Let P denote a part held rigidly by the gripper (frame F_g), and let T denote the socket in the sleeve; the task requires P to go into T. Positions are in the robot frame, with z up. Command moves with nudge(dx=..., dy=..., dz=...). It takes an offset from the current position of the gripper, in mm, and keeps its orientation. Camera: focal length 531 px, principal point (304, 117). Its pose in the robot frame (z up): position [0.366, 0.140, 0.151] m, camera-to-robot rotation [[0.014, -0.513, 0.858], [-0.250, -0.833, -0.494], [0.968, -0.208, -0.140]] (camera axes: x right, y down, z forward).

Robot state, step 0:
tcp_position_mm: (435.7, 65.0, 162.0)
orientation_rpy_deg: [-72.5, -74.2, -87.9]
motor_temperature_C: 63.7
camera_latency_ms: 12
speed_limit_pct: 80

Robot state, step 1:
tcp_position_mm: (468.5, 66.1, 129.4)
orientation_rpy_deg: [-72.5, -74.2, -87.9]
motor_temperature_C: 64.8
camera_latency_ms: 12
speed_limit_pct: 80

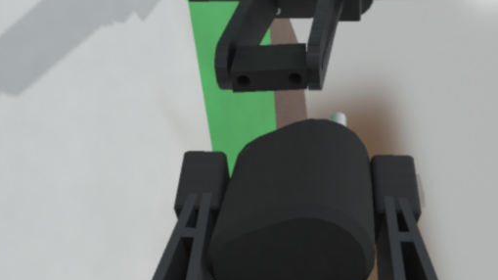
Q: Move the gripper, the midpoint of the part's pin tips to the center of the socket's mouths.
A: nudge(dx=51.8, dy=-7.3, dz=-16.5)
